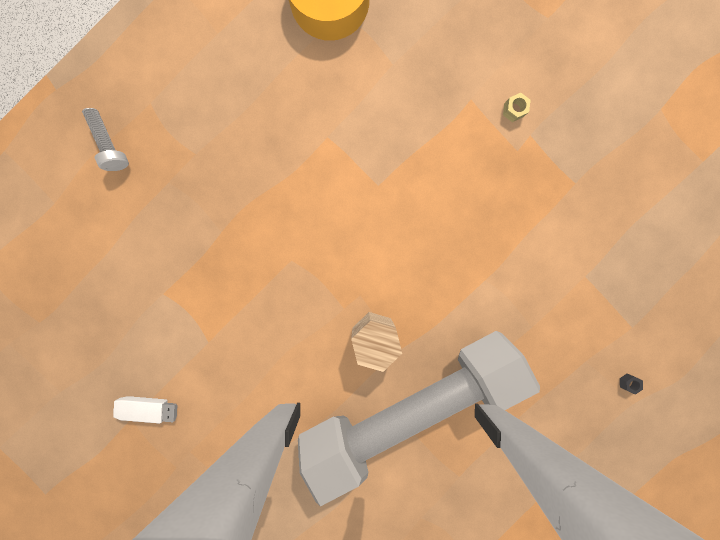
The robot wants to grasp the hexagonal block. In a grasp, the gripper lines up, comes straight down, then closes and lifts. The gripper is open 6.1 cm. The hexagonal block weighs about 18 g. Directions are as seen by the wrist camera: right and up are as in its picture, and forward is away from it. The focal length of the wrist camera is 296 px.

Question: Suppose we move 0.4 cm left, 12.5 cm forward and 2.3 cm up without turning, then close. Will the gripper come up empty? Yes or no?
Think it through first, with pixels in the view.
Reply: Open fingertips: (328, 303) and (407, 303)
Their height above the table: 0.9 cm
Way in: clear.
Between the pads: nothing. They close 0.6 cm to the side of it.
Answer: Yes

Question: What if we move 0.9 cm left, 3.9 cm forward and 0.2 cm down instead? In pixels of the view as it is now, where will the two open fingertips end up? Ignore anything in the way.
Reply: (297, 376) and (424, 376)

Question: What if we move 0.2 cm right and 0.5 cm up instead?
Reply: (307, 396) and (481, 397)

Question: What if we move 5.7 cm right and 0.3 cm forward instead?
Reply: (461, 405) and (630, 406)
